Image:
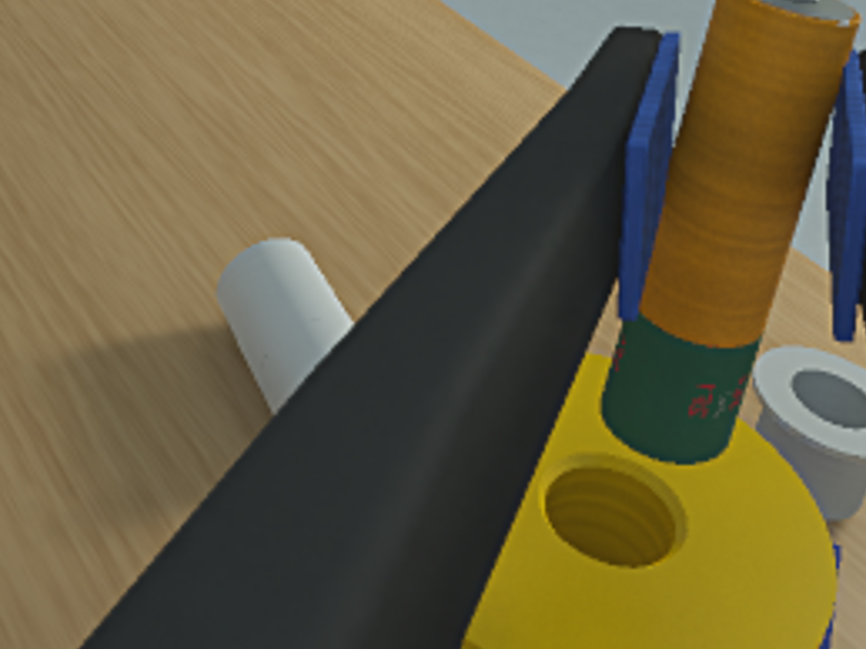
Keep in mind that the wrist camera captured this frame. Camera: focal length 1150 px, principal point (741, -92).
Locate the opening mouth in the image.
(613, 506)

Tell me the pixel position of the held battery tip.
(664, 419)

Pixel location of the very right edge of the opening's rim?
(677, 533)

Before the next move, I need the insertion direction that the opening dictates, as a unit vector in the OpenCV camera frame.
[-0.33, 0.93, 0.15]

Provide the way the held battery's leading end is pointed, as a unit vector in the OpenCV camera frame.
[-0.27, 0.95, 0.16]

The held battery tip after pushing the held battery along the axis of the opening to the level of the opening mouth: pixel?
(626, 523)

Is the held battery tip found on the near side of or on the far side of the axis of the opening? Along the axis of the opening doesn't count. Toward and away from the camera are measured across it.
Near side

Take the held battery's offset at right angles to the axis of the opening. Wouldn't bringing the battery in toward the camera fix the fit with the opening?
No

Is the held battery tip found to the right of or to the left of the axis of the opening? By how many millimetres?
2.9 mm right

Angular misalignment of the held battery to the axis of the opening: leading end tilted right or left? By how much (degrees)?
3° right

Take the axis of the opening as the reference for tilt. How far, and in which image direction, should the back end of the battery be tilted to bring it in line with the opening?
3° to the right
